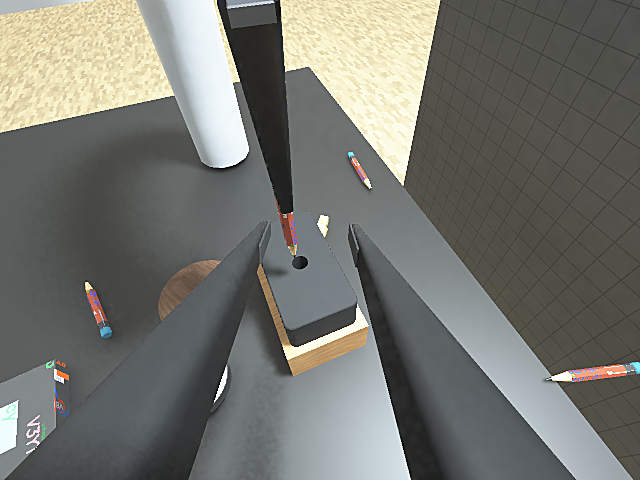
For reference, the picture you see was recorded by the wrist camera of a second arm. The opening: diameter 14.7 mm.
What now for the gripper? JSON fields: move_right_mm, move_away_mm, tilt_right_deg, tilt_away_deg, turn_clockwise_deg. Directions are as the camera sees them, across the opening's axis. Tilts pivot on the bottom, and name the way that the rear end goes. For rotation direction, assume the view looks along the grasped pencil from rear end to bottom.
{"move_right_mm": 3.6, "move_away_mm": 11.9, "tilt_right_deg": 1, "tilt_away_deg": 1, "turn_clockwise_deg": 0}
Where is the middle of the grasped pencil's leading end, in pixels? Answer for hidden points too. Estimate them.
(294, 257)
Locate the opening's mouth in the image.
(300, 262)
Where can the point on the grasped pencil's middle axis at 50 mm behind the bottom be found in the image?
(286, 217)
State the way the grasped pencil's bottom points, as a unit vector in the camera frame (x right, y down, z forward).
[0.06, 0.61, 0.79]
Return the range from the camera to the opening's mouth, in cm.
29.7 cm
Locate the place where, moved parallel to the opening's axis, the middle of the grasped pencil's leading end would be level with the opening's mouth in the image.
(297, 274)
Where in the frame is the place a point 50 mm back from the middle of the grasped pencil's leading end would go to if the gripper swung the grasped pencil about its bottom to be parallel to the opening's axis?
(287, 216)
